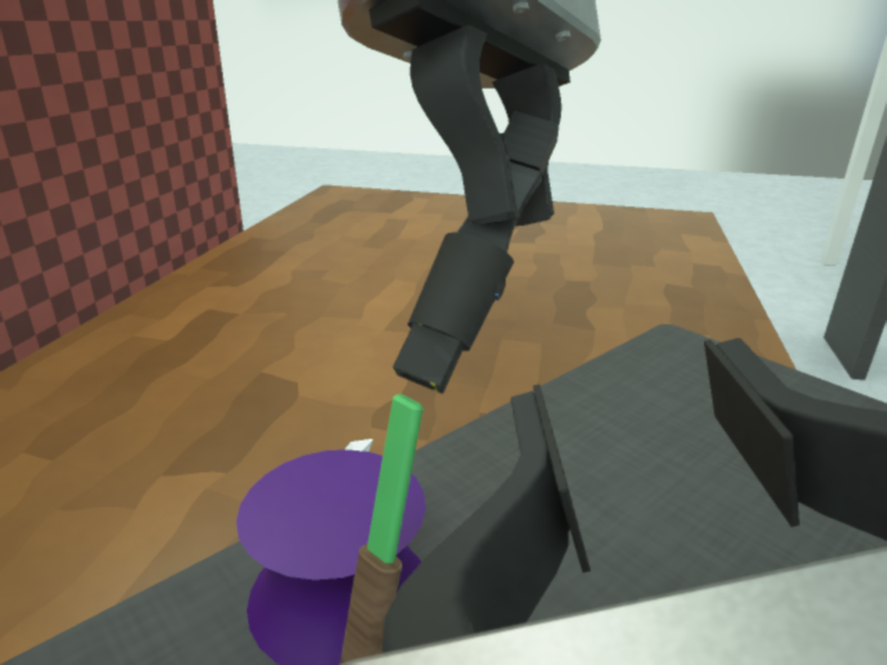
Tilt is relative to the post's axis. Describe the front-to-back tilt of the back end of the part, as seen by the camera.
Leaning away from the camera

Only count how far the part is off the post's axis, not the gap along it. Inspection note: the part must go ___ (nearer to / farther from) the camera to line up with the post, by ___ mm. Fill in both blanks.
Nearer to, 4 mm

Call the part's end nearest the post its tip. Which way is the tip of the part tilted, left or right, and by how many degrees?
Left, 15 degrees

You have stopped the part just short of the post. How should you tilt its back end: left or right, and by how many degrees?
Left, 15°

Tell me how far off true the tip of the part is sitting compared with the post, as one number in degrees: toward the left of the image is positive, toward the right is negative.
15°

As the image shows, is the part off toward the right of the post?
Yes

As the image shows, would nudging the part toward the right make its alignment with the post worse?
Yes

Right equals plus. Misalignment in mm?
2 mm
